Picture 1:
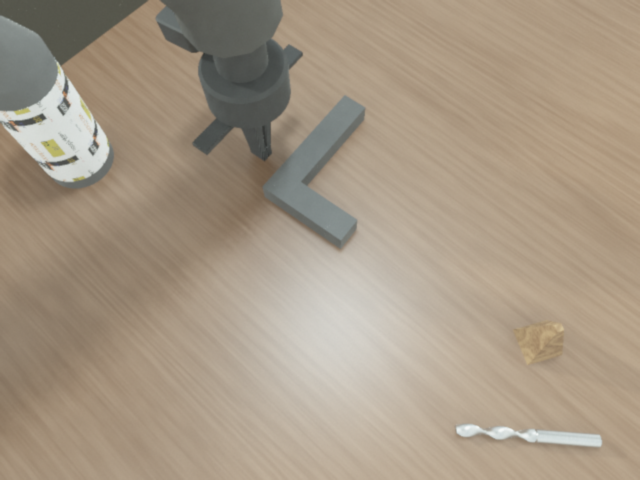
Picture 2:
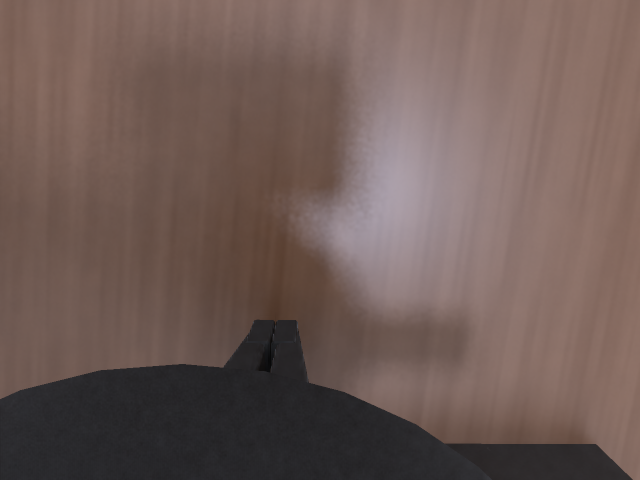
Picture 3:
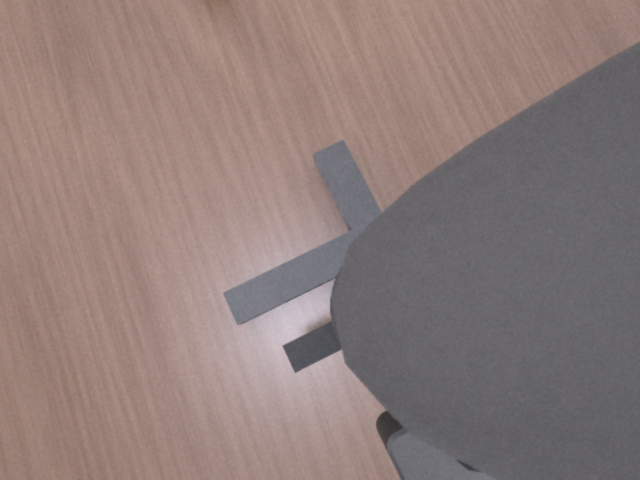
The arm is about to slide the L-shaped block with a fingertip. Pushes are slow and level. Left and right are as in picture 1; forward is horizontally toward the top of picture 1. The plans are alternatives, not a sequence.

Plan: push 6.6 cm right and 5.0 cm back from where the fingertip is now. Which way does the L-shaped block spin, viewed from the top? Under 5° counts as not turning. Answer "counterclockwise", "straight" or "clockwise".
counterclockwise

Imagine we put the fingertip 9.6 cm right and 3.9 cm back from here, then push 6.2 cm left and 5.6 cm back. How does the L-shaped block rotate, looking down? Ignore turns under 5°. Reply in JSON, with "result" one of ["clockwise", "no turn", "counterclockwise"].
{"result": "clockwise"}

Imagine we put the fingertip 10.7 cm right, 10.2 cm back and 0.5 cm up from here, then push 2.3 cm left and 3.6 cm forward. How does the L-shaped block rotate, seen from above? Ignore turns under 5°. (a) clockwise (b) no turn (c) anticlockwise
b

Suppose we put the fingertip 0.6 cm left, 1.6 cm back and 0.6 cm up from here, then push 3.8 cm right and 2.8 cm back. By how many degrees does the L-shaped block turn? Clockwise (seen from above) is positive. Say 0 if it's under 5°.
-18

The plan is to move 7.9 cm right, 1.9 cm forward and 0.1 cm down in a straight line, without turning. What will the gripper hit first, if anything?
The L-shaped block

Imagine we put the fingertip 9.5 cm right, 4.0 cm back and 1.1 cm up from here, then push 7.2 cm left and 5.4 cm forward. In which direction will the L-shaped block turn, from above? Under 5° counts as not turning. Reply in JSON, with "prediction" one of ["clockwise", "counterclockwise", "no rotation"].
{"prediction": "counterclockwise"}

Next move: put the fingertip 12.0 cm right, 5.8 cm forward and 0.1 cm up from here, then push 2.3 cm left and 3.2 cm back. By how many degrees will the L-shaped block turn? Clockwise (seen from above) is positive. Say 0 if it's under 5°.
0

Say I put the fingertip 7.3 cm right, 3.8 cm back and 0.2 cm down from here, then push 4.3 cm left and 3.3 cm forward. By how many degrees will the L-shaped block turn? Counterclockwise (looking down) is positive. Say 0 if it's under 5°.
0

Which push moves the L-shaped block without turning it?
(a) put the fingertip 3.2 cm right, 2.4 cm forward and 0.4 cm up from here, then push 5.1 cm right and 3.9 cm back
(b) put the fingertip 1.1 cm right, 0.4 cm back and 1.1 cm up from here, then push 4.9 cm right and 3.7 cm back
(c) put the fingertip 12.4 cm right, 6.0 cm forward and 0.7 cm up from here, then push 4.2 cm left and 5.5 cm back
(c)

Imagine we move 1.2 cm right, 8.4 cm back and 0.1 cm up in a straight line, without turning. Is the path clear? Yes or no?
No

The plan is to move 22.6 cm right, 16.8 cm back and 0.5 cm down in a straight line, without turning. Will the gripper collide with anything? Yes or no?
Yes

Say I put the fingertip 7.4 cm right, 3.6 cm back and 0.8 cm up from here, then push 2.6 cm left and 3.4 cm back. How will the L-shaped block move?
It slides, and turns clockwise by about 5° (seen from above).

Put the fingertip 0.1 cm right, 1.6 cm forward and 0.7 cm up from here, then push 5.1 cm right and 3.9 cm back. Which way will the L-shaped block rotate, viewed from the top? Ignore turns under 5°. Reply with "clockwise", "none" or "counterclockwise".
none

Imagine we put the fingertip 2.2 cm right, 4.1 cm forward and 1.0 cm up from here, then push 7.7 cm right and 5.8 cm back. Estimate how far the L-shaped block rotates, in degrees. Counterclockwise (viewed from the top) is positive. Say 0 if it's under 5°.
-42

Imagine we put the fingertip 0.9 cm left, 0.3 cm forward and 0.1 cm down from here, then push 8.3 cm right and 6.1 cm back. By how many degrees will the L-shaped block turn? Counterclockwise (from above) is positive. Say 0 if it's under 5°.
40
